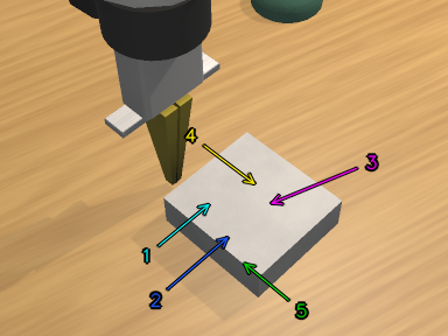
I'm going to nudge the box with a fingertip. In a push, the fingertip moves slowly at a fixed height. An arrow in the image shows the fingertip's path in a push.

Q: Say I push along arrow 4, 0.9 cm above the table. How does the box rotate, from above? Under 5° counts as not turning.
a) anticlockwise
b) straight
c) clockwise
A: c
